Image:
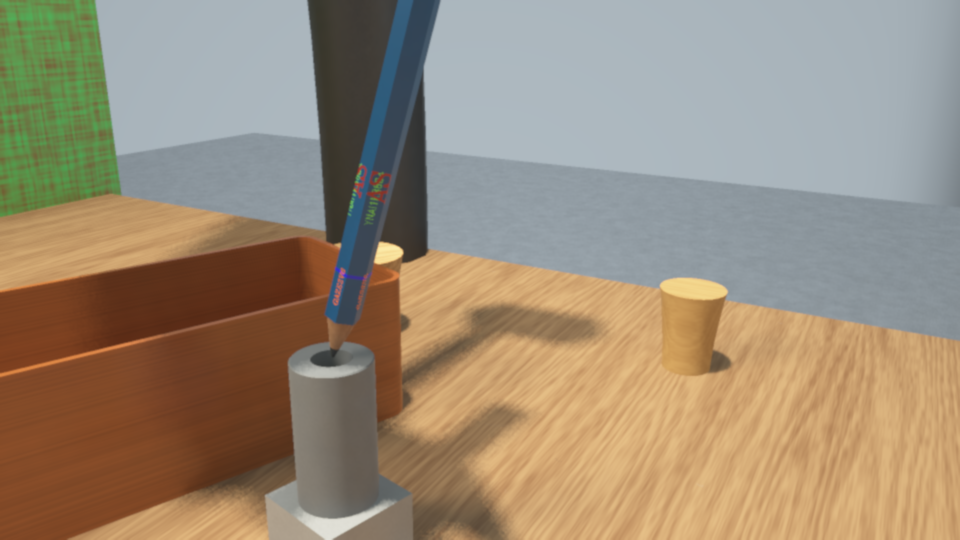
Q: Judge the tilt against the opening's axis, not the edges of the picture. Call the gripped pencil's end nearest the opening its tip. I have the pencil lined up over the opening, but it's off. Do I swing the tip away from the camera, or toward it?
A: Toward the camera.
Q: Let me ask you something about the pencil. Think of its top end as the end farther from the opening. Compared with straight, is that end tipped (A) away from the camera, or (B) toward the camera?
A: B
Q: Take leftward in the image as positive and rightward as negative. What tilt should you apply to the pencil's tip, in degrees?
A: -14°
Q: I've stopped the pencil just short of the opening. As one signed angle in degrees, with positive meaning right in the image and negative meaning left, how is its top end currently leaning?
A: 14°
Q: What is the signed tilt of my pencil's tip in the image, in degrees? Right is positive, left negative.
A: -14°
